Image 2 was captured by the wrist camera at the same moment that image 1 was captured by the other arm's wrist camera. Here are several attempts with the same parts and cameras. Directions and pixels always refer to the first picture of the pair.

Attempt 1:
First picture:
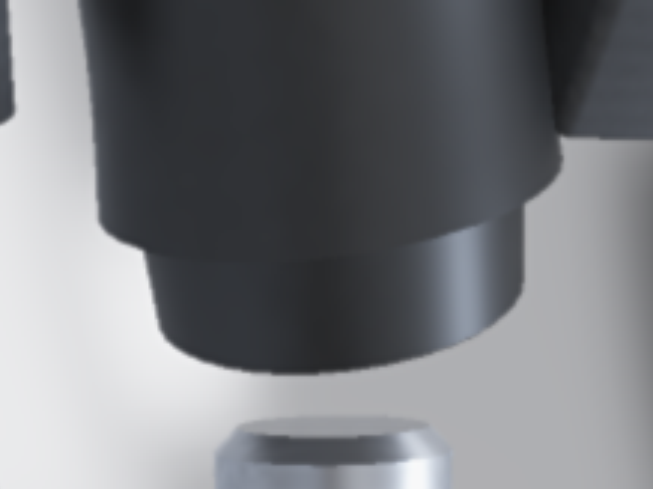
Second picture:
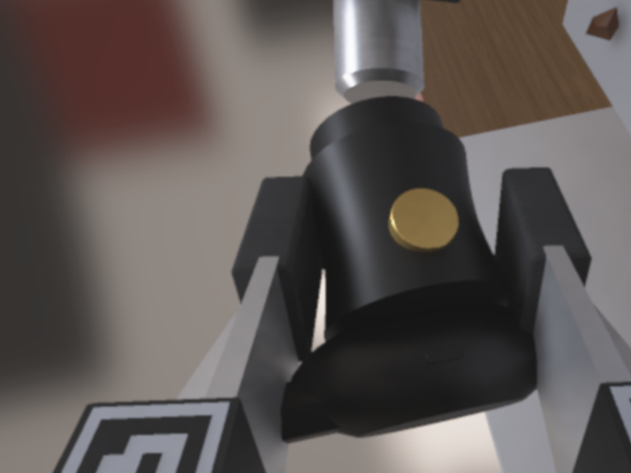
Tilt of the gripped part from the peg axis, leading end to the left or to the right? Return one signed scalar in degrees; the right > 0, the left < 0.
5
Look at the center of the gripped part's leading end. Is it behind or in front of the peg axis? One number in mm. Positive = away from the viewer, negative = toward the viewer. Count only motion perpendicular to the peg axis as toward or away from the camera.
2
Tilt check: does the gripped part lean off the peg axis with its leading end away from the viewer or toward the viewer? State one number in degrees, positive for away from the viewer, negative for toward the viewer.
20
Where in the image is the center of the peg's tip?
(332, 425)

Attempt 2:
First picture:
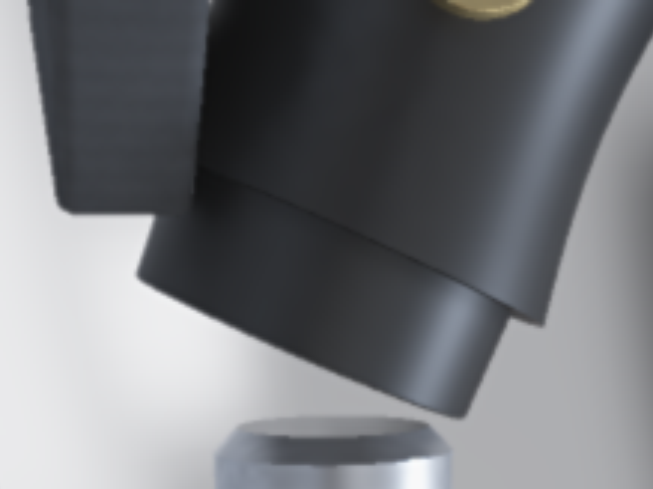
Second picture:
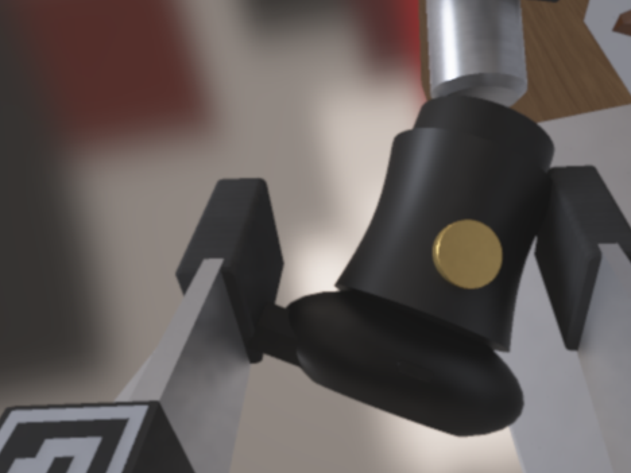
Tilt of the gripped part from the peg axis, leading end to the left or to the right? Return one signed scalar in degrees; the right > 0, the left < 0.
-23
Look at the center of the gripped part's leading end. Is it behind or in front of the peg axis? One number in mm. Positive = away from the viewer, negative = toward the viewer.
4
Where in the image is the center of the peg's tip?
(332, 425)

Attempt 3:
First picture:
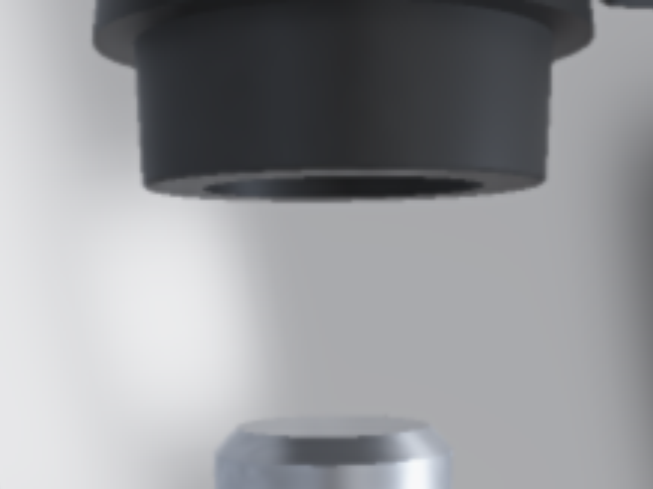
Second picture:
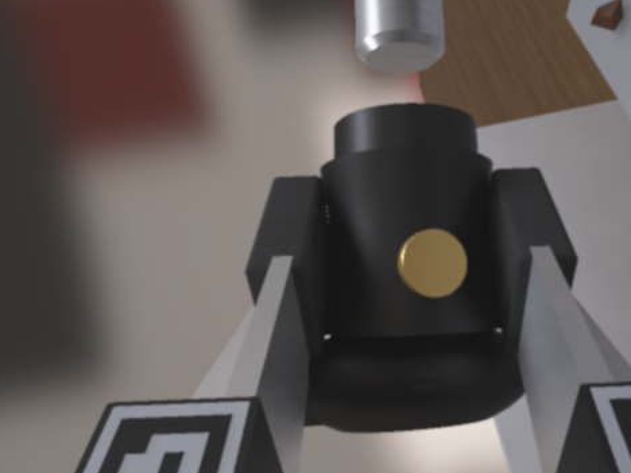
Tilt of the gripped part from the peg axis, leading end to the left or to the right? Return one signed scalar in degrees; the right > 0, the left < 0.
0
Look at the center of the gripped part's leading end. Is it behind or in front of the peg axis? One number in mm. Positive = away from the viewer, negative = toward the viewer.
-4
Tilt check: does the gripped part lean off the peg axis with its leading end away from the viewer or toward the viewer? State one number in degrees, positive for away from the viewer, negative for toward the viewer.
0
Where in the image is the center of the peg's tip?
(332, 425)

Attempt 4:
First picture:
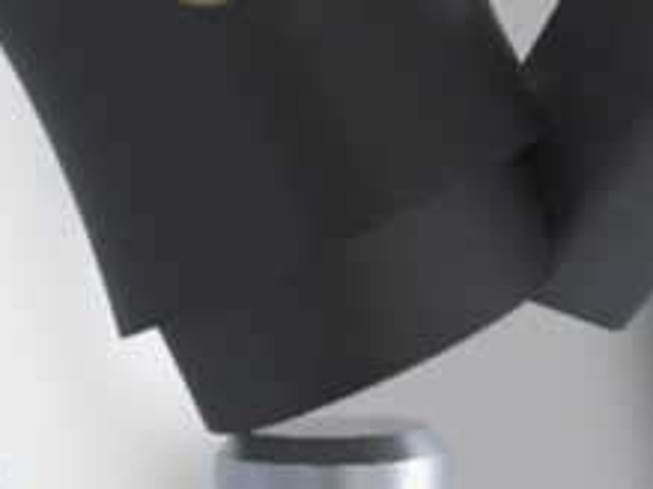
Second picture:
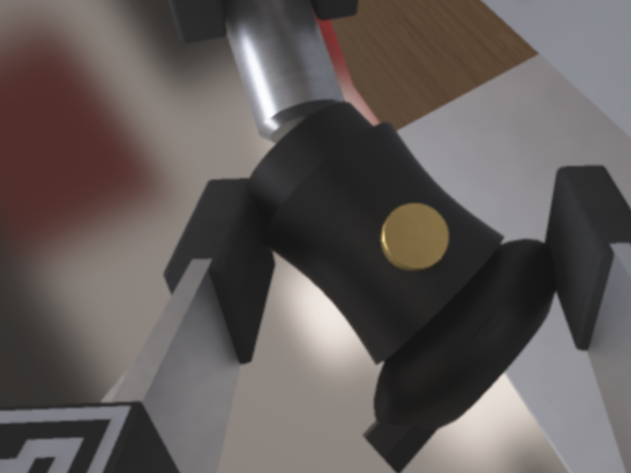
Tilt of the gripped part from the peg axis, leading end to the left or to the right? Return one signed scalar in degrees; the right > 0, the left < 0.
24
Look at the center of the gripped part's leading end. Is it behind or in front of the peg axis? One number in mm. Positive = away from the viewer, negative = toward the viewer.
-3
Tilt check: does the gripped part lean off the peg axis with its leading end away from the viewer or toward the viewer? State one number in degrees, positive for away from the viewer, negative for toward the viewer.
6
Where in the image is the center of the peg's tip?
(332, 425)

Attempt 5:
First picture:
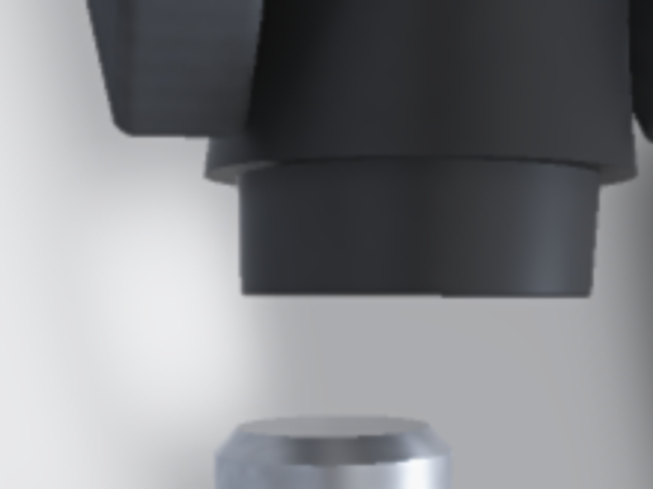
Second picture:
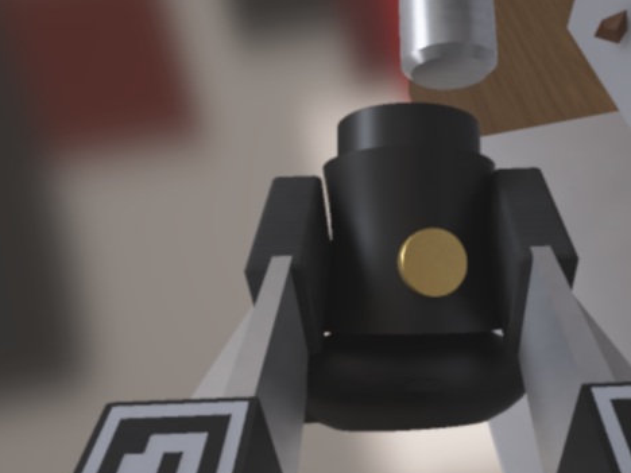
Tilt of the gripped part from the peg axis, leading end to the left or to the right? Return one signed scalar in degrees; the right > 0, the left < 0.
-1
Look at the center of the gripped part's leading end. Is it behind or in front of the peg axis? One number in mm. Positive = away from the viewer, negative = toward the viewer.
7
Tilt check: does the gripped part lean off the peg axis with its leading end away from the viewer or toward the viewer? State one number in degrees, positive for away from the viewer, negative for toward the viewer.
0
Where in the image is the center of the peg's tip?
(332, 425)

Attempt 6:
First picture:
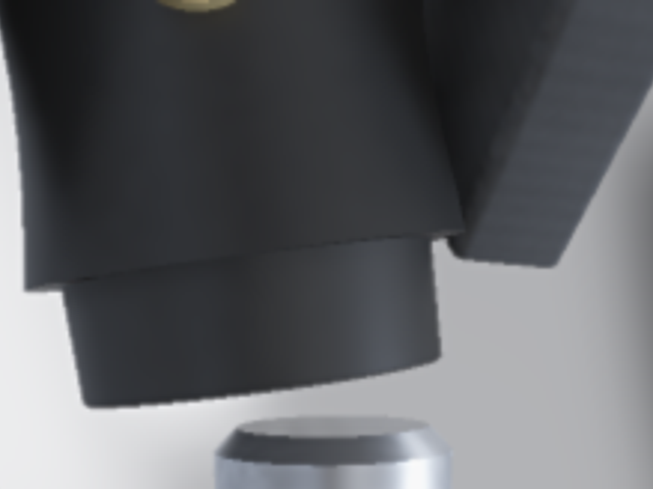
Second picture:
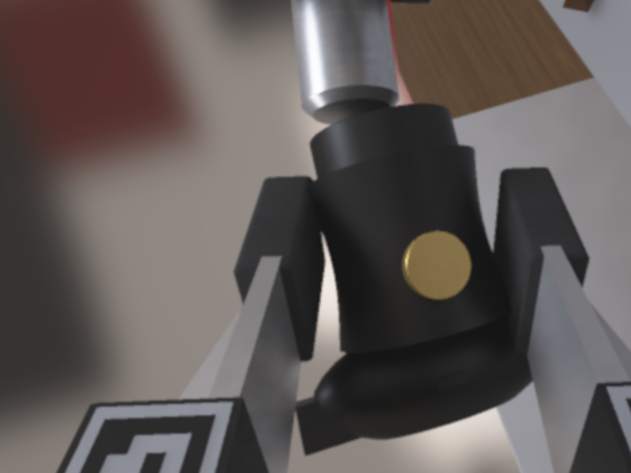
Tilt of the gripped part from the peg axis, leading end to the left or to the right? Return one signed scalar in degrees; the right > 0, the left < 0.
7
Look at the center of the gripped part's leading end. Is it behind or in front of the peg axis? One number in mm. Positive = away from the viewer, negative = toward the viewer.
1
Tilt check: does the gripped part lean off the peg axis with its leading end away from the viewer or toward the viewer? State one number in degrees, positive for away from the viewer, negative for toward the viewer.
-1
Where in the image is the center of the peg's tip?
(332, 425)
